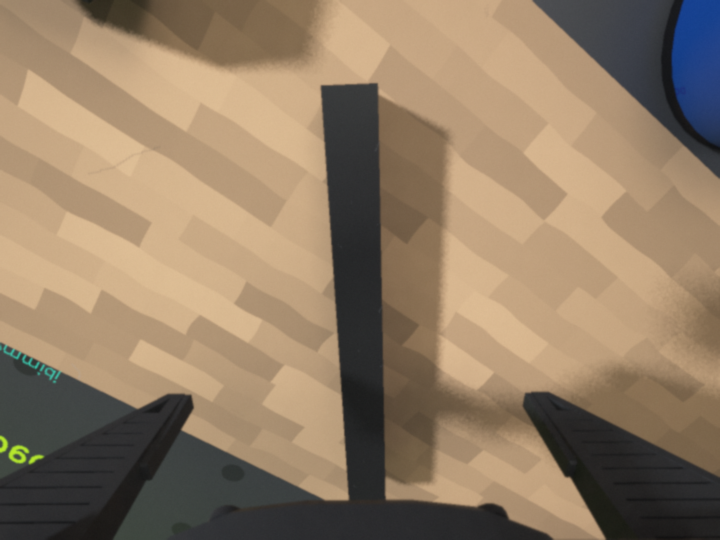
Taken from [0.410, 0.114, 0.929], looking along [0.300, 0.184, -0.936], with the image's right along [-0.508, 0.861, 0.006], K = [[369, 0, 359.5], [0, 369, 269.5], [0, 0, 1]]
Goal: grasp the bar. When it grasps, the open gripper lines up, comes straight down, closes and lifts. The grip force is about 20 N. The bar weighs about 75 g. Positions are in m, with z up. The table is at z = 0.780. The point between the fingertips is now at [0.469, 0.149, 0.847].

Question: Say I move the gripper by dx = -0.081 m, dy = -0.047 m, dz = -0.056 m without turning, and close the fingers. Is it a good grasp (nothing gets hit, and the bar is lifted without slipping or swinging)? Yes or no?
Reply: No
